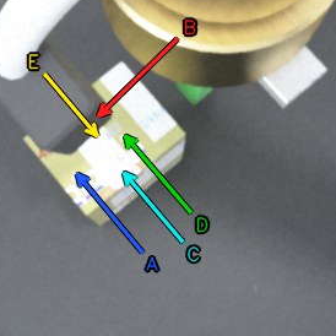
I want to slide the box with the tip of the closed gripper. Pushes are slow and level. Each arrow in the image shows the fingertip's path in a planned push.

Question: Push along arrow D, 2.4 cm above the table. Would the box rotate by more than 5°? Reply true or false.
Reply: true
